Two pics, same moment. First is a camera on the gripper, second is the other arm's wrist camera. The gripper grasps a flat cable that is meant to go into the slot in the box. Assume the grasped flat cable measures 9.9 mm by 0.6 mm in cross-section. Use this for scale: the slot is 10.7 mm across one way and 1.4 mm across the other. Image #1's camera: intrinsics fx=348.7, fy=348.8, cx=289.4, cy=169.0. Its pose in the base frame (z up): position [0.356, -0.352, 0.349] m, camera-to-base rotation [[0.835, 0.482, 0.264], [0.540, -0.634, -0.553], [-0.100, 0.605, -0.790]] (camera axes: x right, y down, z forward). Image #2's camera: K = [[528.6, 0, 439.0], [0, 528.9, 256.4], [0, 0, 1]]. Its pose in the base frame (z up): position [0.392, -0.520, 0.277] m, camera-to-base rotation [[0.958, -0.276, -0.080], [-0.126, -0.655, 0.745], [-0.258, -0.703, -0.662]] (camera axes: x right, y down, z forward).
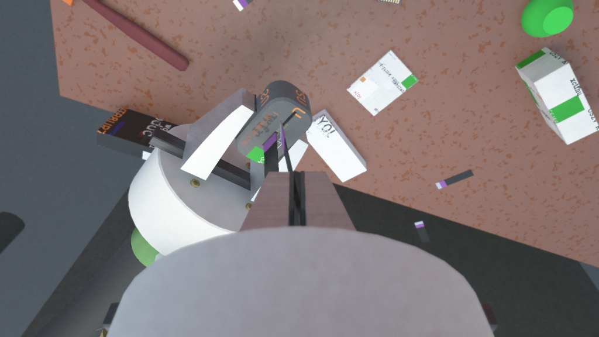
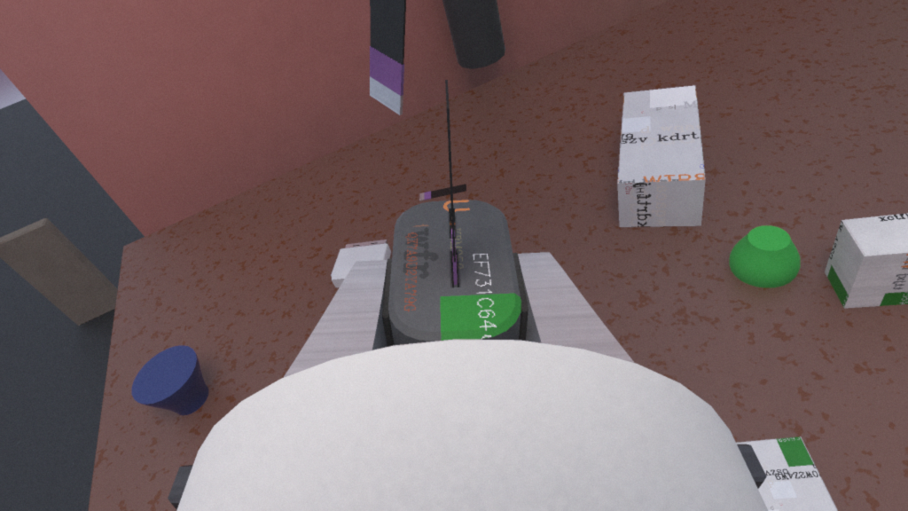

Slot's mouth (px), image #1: x=288, y=119
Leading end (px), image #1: x=280, y=129
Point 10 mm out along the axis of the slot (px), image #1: x=290, y=132
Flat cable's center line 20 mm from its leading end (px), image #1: x=289, y=167
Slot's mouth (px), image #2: x=452, y=222
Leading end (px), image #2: x=385, y=104
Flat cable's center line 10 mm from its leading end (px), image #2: x=386, y=55
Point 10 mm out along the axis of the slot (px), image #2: x=450, y=184
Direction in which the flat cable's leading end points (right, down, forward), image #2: [-0.08, 0.74, 0.67]
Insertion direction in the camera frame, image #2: [0.05, 0.74, 0.67]
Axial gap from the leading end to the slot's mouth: 25 mm
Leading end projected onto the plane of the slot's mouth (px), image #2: x=398, y=204
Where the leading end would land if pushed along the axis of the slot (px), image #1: x=277, y=95
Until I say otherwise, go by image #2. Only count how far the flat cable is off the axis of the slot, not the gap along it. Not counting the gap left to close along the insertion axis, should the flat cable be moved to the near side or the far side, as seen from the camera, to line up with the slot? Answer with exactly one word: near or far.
near
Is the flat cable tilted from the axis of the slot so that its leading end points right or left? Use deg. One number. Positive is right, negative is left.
-8
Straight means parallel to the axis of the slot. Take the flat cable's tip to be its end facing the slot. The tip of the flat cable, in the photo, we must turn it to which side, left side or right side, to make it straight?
right
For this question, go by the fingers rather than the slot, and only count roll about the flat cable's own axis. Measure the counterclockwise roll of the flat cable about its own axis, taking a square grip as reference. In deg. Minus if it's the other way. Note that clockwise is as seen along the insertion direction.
-1
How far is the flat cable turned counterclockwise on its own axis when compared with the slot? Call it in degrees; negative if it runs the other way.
40
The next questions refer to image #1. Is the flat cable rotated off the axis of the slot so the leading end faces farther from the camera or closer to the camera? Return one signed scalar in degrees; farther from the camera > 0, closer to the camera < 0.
-5
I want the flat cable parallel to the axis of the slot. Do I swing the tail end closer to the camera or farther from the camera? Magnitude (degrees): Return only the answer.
5° closer
